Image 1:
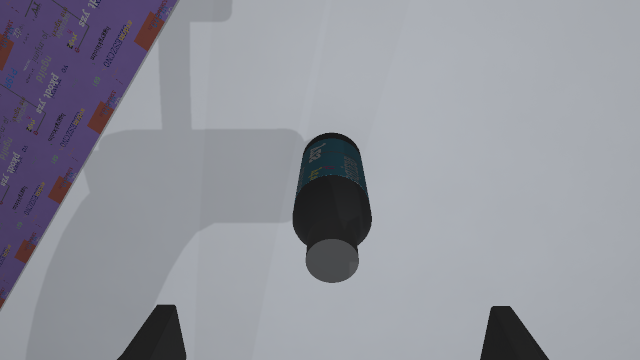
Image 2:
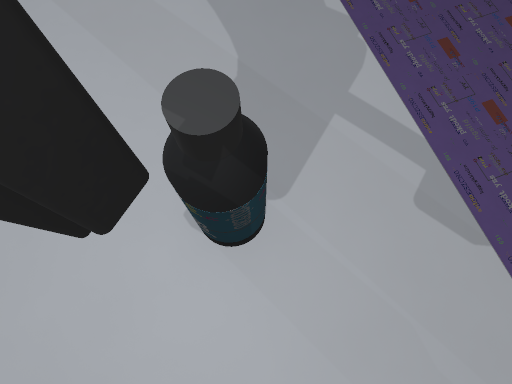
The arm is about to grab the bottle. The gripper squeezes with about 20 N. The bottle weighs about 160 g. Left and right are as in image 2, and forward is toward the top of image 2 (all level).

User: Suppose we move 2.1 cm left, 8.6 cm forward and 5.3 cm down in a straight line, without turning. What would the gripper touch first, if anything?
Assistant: Nothing
